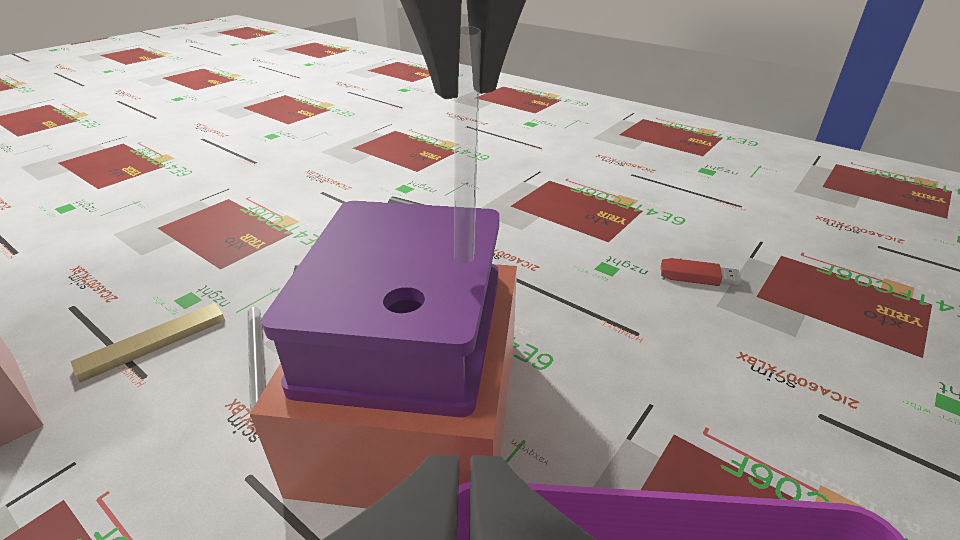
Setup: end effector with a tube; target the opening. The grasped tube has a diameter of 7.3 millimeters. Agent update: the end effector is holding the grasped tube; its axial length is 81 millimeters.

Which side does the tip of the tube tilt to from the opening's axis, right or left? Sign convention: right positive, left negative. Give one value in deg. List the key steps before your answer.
Tip at (464, 256)
50 mm back along its center line: (466, 134)
If it were straight, that would be at (460, 126)
The difference has a component of 4.0 px right
At about 3.19 px/mm, that's 4.0 / 3.19 = 1.3 mm
Its tail end leans asin(1.3 / 50) = 1° that way, so its tip points left
Answer: -1
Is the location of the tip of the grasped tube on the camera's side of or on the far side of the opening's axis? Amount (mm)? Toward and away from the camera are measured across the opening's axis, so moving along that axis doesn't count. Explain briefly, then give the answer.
Tip at (464, 256), opening at (403, 299)
Gap along the axis ≈ 7.1 mm
Pushed straight in, it lands at (464, 272)
Its miss has a component of 23.0 px away from the camera
Scale that way ≈ 1.65 px/mm
Offset = 23.0 / 1.65 = 13.9 mm
Answer: 13.9 mm to the far side
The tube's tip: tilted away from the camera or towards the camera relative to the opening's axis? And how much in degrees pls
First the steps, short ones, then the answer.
Tip at (464, 256)
50 mm back along its center line: (466, 134)
If it were straight, that would be at (460, 126)
The difference has a component of 7.4 px towards the camera
At about 1.22 px/mm, that's 7.4 / 1.22 = 6.1 mm
Its tail end leans asin(6.1 / 50) = 7° that way, so its tip points away from the camera
Answer: 7° away
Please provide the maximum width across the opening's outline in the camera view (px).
42
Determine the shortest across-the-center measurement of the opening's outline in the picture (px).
26
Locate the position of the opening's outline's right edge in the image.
(424, 298)
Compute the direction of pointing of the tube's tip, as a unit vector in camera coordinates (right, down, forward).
[-0.04, 0.74, 0.68]
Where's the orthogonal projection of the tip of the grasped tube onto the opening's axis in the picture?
(402, 283)
